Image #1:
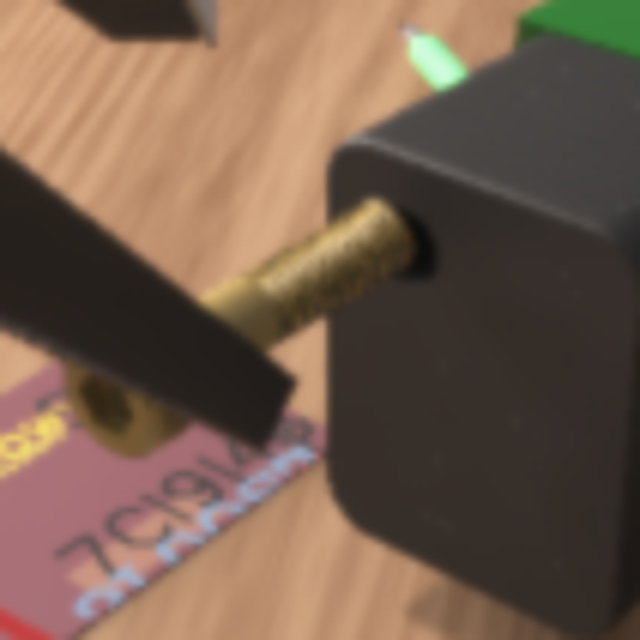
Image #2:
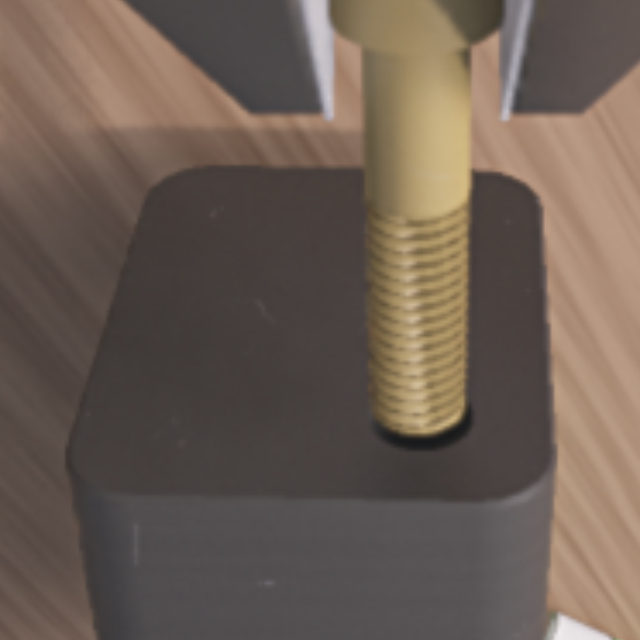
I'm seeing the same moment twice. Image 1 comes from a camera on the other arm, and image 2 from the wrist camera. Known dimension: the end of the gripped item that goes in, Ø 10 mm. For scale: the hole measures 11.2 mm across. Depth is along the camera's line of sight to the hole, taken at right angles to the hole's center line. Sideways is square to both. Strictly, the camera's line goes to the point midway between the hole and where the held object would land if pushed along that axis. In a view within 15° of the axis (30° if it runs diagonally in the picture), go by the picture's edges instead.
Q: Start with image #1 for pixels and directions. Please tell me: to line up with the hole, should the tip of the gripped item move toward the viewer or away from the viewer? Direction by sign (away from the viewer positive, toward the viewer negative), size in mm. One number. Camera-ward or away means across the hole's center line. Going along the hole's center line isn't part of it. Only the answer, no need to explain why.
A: 3
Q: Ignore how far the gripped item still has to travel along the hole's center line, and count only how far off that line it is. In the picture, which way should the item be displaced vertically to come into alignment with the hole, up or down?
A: Down
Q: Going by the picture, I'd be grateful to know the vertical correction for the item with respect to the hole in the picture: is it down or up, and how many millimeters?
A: Down, 3 mm
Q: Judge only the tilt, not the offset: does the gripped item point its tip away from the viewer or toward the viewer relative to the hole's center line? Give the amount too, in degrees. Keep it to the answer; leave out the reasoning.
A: 0 degrees
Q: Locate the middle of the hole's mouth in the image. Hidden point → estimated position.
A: (405, 247)
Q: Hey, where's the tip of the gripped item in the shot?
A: (384, 235)
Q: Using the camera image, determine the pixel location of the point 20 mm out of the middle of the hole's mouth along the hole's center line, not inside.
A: (306, 307)
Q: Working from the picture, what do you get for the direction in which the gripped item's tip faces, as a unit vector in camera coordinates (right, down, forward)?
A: [0.60, -0.40, 0.69]
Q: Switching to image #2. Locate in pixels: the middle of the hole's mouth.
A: (421, 416)
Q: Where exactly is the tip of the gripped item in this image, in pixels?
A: (417, 404)
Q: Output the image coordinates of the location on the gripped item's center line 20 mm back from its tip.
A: (416, 241)
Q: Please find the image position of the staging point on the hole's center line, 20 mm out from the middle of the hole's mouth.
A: (421, 260)
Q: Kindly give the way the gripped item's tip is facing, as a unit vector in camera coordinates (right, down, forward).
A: [0.00, 0.80, 0.60]
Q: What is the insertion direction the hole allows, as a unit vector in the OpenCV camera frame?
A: [0.00, 0.80, 0.60]
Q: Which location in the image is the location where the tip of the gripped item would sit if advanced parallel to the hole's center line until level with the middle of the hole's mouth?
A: (417, 441)
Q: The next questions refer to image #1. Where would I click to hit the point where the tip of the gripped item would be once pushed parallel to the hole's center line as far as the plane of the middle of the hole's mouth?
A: (407, 221)
